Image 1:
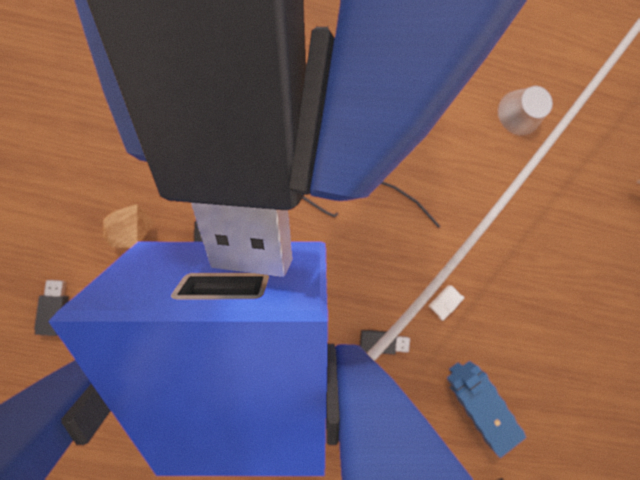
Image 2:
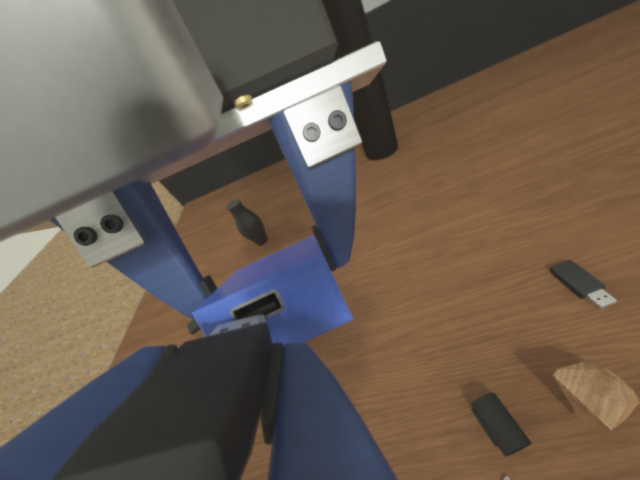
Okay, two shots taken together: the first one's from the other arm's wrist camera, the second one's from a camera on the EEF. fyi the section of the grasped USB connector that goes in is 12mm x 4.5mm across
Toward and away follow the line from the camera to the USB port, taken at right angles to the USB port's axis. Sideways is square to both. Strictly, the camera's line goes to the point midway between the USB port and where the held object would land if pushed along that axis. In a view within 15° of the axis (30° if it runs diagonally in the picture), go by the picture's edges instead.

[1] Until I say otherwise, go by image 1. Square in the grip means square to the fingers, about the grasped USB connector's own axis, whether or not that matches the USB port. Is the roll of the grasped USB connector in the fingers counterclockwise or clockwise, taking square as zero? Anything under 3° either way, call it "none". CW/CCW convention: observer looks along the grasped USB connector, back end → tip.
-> counterclockwise
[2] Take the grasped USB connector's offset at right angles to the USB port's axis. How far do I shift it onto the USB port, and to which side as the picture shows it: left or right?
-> 5.0 mm to the left
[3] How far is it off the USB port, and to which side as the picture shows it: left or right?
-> 5.0 mm to the right
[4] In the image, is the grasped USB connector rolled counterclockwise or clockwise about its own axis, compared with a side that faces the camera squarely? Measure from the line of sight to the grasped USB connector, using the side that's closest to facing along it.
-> clockwise
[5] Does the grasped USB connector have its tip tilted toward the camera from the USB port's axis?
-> no
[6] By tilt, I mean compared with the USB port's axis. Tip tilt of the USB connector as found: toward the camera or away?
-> As found, the tip is tilted 3° away from the camera.
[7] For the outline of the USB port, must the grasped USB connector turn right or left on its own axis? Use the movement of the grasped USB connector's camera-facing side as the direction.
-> right
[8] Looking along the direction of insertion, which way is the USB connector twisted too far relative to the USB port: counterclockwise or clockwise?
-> clockwise
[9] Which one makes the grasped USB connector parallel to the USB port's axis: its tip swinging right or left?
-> left
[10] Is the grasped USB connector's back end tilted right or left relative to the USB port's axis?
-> left
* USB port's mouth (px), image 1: (222, 285)
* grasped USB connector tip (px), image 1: (252, 264)
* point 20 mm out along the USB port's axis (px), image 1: (192, 154)
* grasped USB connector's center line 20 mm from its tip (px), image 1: (225, 129)
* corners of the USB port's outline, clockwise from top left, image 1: (189, 276), (264, 276), (258, 295), (175, 295)
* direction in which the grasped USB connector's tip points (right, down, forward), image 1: [0.02, 0.83, 0.55]
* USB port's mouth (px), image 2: (257, 309)
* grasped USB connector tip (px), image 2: (242, 327)
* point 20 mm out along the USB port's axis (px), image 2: (240, 347)
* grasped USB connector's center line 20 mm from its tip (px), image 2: (217, 368)
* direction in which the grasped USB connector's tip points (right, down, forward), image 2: [-0.05, -0.05, 1.00]
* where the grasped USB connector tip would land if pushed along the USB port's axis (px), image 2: (245, 323)
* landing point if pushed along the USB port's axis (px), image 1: (254, 277)
